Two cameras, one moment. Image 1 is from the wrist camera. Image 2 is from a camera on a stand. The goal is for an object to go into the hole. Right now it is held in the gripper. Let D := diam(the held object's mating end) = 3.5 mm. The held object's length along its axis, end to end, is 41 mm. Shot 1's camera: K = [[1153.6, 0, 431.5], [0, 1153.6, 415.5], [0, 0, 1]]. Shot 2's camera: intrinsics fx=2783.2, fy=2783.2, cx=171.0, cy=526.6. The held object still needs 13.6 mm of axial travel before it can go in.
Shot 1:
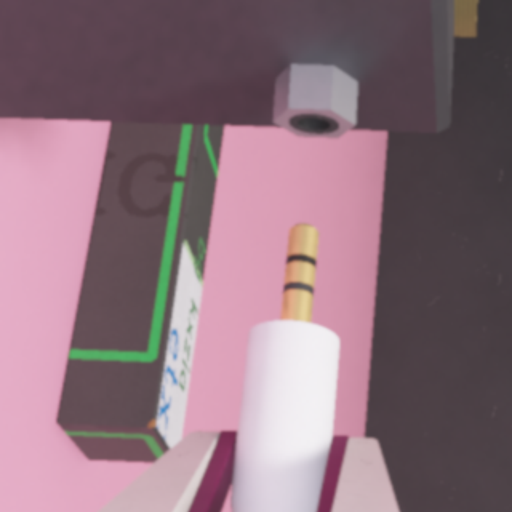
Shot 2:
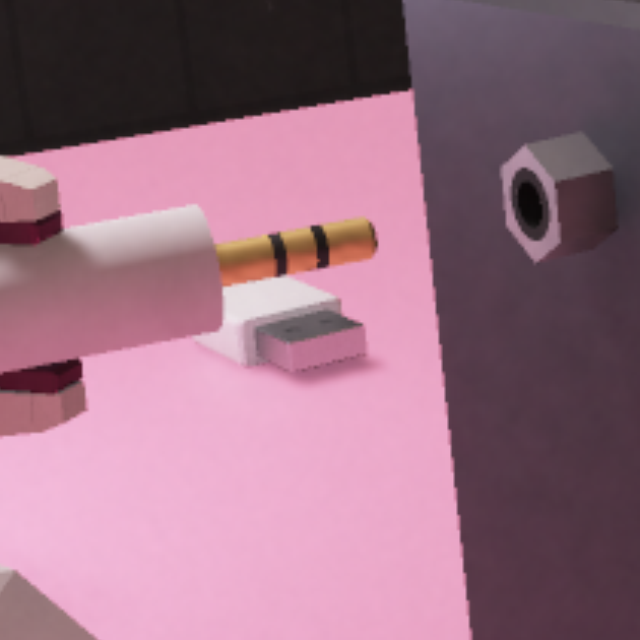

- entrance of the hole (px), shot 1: x=314, y=123
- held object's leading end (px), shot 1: x=304, y=228
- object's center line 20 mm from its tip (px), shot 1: x=289, y=388
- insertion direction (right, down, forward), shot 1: [0.05, -0.99, 0.15]
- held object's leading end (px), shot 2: x=372, y=236
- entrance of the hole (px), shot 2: x=530, y=204
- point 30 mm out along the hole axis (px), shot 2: x=198, y=283
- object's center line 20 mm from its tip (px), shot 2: x=133, y=281
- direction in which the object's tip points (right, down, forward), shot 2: [0.96, -0.20, 0.17]
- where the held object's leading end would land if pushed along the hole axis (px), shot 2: x=518, y=202
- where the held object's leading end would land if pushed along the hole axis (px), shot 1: x=311, y=117
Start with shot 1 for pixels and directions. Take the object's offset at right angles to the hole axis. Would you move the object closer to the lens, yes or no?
No
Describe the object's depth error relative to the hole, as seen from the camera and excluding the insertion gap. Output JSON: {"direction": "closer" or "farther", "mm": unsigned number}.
{"direction": "closer", "mm": 1.9}
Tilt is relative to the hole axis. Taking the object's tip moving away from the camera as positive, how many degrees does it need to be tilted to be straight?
-10°
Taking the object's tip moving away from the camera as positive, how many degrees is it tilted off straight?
10°
